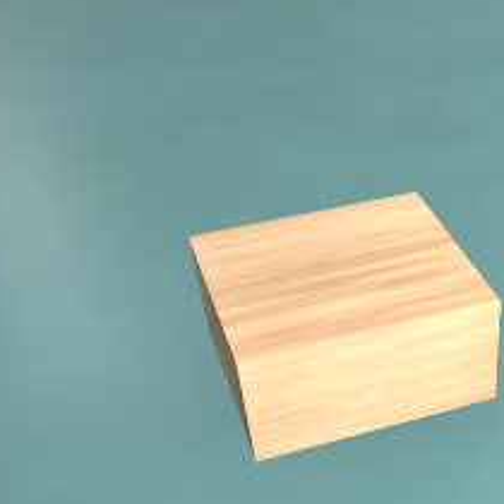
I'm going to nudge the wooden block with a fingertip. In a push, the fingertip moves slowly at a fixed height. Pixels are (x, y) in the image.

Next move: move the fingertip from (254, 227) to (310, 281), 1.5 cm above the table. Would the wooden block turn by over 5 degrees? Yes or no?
No
